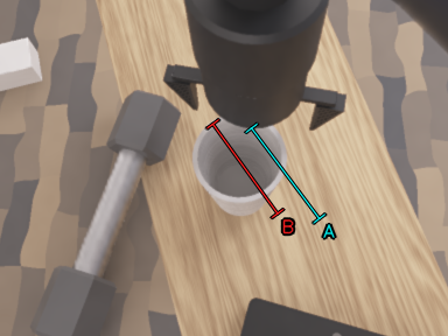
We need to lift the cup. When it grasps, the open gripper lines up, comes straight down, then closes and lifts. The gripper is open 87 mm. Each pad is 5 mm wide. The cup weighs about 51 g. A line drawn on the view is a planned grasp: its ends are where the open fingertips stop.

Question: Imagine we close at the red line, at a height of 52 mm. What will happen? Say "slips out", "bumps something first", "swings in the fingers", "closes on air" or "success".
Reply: success
